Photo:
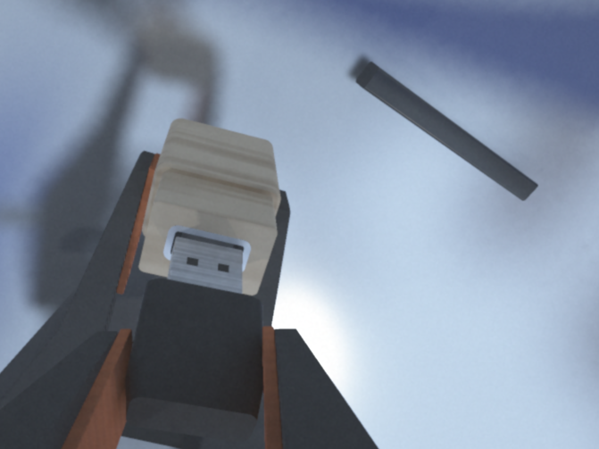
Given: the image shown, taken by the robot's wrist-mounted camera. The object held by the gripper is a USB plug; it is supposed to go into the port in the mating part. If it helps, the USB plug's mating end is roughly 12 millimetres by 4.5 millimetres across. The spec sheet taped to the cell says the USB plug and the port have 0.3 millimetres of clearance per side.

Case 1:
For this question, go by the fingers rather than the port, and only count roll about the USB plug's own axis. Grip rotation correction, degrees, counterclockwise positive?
+17°

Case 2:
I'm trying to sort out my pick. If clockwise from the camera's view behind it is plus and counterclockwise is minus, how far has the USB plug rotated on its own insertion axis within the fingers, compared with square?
17°

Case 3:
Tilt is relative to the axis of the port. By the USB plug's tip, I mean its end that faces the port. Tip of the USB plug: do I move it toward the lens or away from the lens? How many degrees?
Away from the lens, 10°

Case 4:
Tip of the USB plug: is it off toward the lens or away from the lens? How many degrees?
Toward the lens, 10°

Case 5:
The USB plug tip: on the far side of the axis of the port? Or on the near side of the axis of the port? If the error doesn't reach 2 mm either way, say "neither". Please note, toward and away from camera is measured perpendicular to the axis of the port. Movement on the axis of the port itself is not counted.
neither

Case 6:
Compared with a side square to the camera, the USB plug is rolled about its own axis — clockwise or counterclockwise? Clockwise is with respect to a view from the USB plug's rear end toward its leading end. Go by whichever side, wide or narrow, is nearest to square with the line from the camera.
Clockwise

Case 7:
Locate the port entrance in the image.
(207, 250)

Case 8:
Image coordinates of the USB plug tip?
(207, 252)

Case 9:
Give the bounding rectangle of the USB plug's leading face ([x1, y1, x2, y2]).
[171, 235, 243, 267]

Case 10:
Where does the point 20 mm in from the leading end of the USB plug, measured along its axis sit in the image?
(198, 341)

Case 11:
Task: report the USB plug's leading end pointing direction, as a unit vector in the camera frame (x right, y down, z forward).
[0.00, -0.58, 0.82]

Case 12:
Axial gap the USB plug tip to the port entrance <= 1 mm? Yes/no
Yes

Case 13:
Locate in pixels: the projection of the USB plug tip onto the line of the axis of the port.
(207, 252)

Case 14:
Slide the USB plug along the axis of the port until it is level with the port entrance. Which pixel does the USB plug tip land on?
(207, 250)
